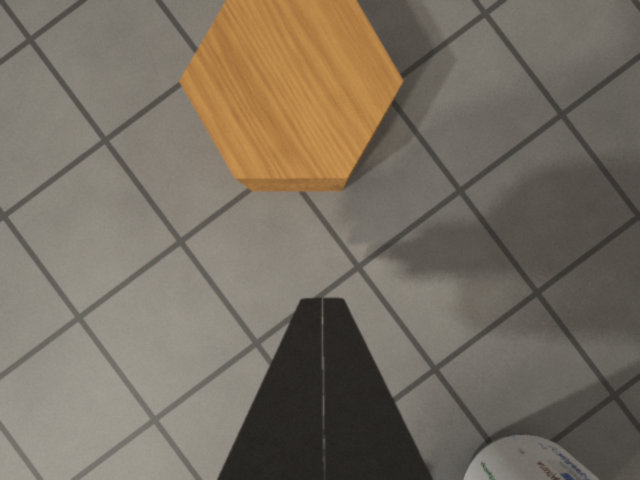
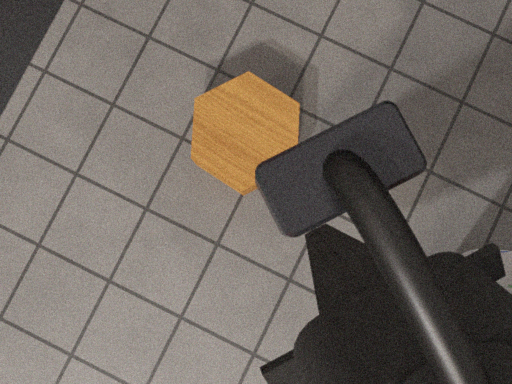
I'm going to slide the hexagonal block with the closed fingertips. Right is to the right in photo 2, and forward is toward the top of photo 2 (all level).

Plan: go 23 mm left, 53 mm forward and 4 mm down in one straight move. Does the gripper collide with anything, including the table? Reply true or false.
true
